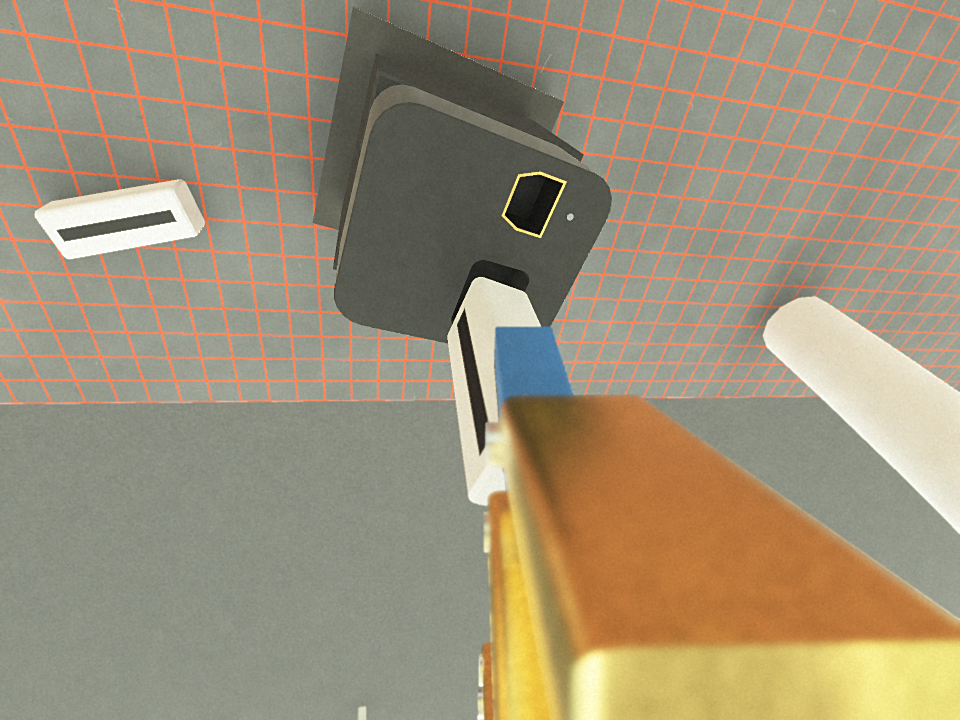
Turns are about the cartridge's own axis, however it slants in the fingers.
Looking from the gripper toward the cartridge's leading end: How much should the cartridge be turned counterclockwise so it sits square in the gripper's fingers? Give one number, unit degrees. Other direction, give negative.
23.1
